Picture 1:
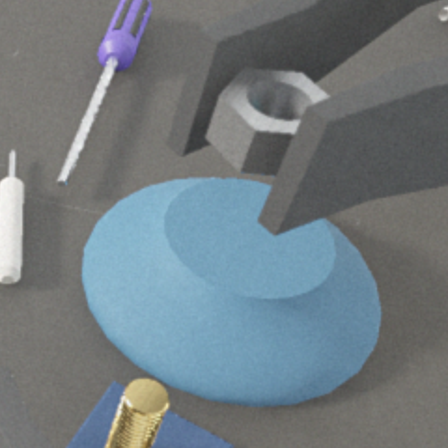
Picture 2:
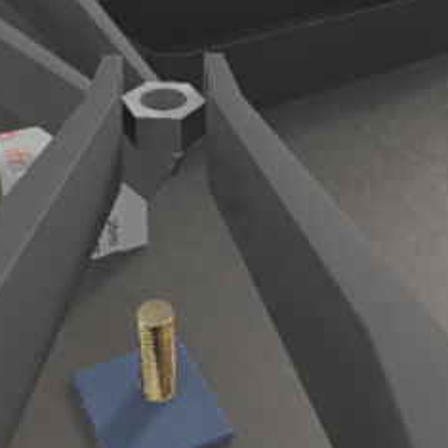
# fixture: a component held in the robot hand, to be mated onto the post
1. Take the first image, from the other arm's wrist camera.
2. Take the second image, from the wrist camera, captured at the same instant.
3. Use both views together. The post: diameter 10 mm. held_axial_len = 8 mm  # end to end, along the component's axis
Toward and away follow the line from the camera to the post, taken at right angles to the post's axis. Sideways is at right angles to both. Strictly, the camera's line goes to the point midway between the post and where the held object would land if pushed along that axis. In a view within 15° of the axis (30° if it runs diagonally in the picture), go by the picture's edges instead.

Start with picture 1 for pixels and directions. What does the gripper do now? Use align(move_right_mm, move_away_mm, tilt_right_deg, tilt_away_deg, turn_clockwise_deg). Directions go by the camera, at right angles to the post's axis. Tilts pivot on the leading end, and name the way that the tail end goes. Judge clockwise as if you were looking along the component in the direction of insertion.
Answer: align(-2.9, -10.0, 0, 0, 0)
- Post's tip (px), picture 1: [147, 395]
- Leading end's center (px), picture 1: [261, 144]
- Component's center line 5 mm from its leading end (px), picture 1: [272, 119]
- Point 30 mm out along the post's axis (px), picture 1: [181, 304]
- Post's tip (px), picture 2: [155, 311]
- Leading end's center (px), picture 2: [163, 133]
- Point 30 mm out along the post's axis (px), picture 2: [153, 220]
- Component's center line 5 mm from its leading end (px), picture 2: [163, 113]
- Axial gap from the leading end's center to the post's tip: 60.9 mm
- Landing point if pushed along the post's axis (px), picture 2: [167, 341]
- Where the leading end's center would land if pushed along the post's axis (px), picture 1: [172, 367]
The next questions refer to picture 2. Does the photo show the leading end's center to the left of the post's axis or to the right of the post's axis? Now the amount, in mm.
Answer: Right, 2.9 mm
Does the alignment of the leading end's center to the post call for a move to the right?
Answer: No
